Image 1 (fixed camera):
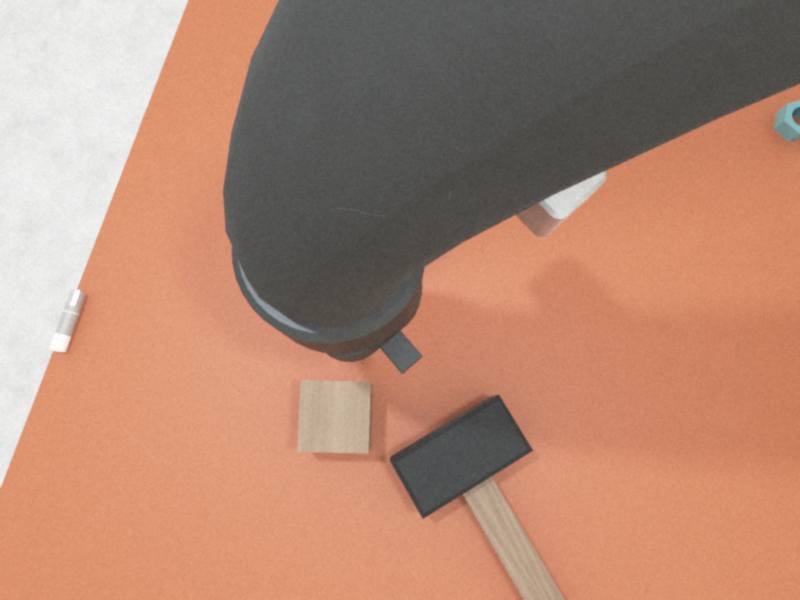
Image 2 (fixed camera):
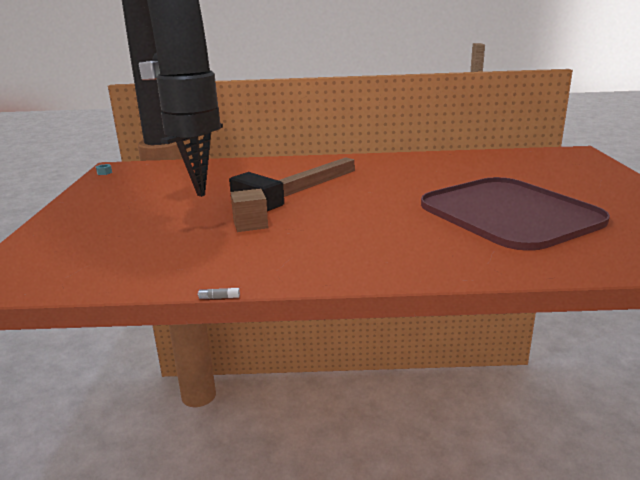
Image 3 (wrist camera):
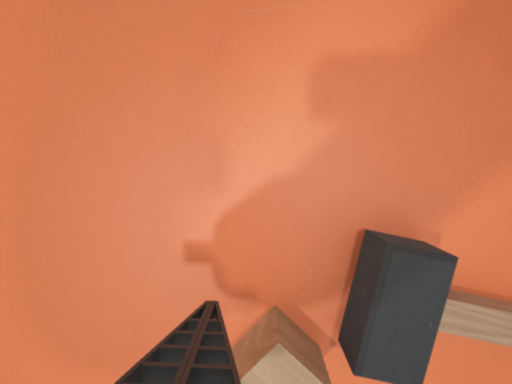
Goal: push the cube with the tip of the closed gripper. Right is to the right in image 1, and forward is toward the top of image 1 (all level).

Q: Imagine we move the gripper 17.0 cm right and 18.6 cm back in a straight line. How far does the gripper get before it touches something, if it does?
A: All the way
